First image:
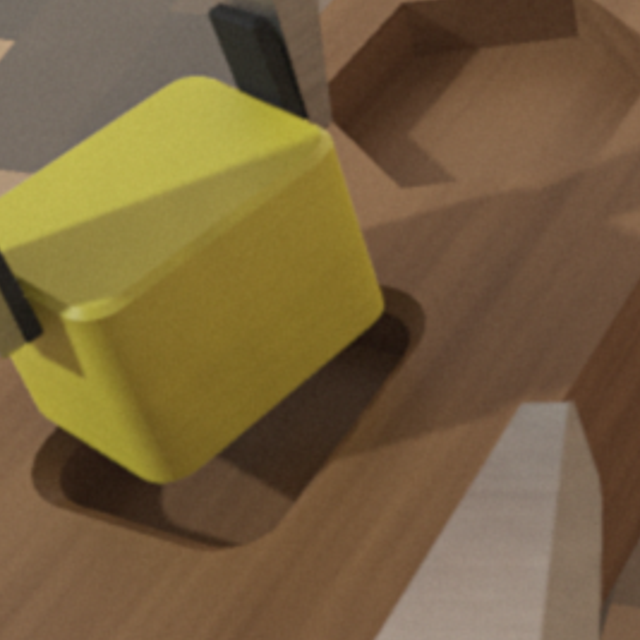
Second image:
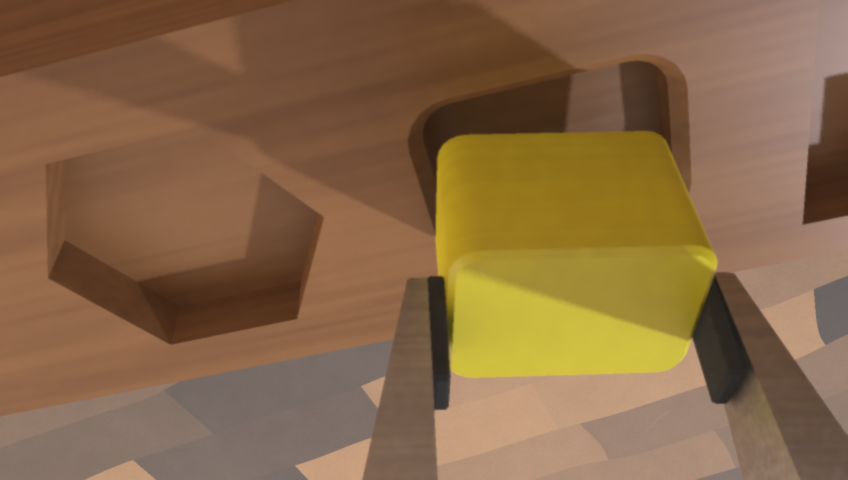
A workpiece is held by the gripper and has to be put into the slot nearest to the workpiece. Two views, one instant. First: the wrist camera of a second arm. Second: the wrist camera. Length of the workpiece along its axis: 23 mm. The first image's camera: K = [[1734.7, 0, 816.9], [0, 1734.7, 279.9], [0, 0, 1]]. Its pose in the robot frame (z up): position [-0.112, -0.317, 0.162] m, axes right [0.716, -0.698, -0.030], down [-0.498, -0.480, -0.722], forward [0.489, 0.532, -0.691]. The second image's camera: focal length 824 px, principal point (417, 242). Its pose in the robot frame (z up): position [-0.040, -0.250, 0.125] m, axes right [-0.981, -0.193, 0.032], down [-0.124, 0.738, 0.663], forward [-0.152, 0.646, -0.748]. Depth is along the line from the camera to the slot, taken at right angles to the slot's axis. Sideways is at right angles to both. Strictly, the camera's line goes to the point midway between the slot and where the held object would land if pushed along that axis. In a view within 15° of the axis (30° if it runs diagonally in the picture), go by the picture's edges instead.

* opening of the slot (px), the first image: (236, 391)
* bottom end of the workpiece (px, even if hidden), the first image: (216, 356)
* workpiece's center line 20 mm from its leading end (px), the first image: (153, 206)
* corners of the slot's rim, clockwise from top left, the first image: (226, 259), (424, 310), (248, 546), (31, 479)
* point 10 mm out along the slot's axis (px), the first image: (209, 321)
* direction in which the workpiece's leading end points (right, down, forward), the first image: [0.06, 0.73, 0.68]
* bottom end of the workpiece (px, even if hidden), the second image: (545, 195)
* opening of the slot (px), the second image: (553, 166)
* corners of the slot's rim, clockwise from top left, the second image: (414, 120), (670, 60), (678, 208), (456, 255)
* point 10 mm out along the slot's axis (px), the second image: (565, 213)
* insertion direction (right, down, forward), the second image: [-0.03, -0.66, 0.75]
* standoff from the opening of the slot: 2.3 mm
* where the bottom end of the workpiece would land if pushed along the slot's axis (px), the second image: (543, 185)
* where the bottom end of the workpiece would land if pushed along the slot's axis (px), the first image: (223, 372)

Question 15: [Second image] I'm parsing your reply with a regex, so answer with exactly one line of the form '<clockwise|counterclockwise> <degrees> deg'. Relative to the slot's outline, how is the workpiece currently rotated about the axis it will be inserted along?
clockwise 14 deg

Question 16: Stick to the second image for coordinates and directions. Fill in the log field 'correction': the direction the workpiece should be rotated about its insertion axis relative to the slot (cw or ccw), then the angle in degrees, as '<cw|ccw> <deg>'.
ccw 14

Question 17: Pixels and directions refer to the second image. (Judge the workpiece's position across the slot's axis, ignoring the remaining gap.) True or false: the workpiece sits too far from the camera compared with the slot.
True

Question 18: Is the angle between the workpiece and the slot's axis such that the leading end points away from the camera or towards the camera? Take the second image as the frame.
towards

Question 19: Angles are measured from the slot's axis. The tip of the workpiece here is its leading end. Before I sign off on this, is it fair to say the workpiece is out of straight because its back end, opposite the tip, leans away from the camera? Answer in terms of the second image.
Yes

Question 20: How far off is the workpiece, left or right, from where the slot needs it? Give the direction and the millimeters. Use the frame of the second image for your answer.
1.9 mm left
